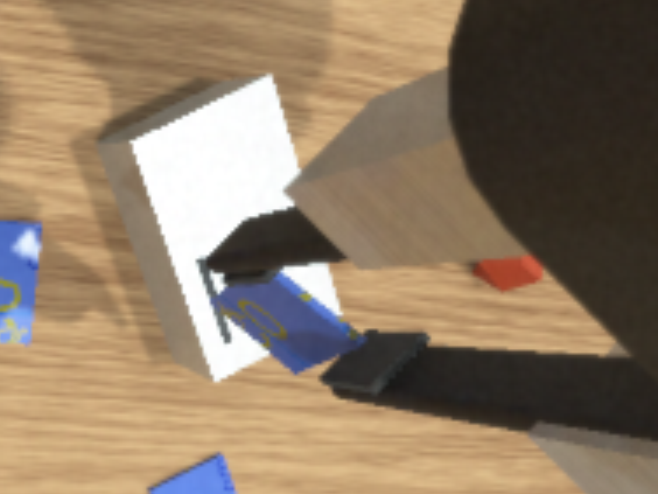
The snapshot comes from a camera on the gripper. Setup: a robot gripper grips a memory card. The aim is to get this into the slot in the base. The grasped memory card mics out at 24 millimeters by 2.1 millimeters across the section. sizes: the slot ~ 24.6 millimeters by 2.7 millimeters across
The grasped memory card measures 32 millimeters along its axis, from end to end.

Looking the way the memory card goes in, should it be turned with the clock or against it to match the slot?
With it
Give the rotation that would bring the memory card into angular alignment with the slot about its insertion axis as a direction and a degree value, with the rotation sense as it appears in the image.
clockwise 19 deg
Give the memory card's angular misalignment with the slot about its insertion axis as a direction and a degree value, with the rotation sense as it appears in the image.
anticlockwise 19 deg
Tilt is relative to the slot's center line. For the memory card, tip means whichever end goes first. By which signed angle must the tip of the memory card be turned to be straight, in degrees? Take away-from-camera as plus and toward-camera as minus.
-26°
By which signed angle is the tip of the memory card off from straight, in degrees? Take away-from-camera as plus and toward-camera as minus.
+26°
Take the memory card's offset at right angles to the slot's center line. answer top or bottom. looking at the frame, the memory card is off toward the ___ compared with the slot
bottom
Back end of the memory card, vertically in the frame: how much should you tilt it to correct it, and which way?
18°, down
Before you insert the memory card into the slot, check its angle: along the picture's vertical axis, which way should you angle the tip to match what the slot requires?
Up
